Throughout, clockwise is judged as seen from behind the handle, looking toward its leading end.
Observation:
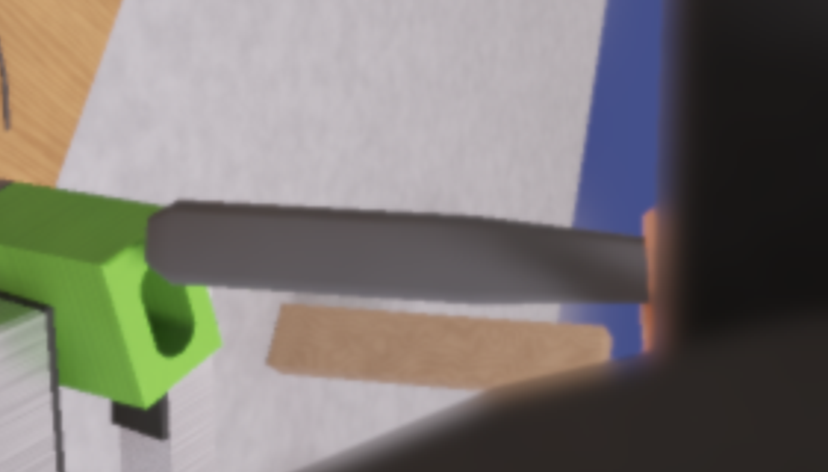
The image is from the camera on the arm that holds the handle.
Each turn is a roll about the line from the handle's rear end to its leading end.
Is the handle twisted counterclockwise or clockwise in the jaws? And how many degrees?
Clockwise, 12.5°

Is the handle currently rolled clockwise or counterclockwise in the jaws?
Clockwise
